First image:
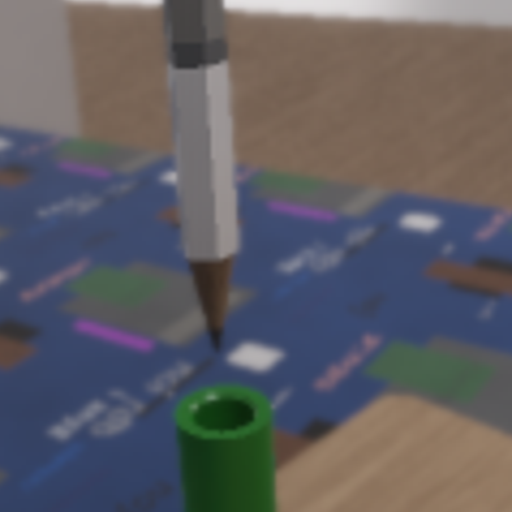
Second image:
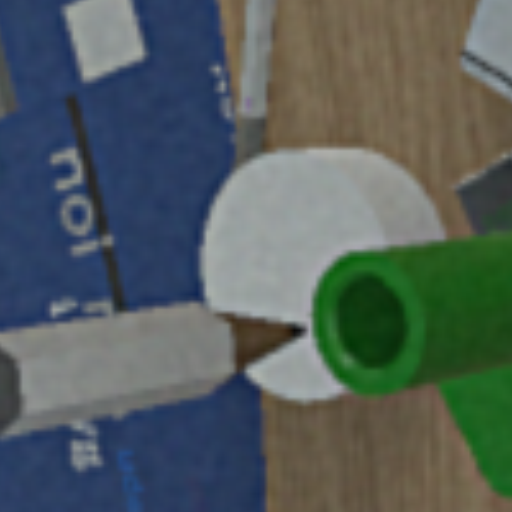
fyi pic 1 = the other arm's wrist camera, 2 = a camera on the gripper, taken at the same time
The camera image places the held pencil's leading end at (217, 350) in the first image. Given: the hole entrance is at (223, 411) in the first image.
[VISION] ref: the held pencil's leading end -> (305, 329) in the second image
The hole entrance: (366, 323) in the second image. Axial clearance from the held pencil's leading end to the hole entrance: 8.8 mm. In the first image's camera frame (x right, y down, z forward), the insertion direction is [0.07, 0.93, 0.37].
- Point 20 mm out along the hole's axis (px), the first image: (213, 274)
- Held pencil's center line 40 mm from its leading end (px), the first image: (196, 47)
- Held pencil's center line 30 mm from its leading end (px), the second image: (71, 372)
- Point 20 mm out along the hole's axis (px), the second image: (233, 348)
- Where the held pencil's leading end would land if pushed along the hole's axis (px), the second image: (360, 320)
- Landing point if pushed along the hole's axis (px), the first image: (221, 408)
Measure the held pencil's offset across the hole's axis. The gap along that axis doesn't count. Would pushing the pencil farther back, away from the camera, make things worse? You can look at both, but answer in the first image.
Yes
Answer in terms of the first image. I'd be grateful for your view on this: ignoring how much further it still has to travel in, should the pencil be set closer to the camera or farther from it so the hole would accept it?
closer
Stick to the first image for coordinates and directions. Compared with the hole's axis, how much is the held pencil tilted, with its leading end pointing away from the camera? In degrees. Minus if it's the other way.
0.0
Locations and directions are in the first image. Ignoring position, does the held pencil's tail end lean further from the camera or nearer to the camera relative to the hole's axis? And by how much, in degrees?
0.0°
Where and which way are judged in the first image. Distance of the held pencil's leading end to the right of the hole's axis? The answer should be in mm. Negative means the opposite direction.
-0.2
